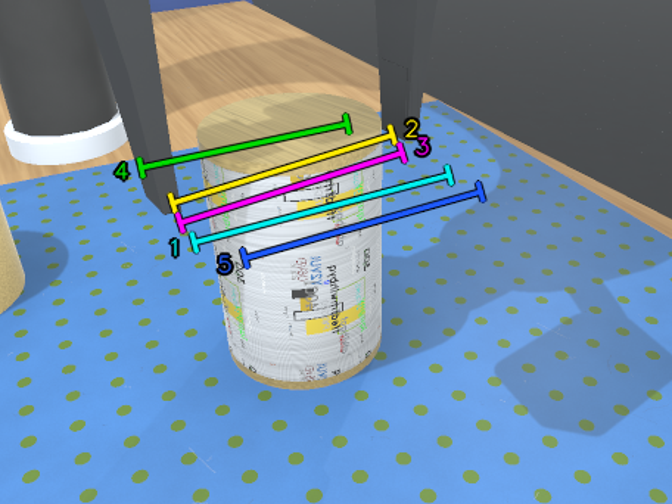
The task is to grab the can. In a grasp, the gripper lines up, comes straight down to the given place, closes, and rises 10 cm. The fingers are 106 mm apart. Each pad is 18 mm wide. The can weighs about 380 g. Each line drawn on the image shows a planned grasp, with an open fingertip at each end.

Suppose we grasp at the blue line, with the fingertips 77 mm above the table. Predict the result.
It slips out as the fingers close.
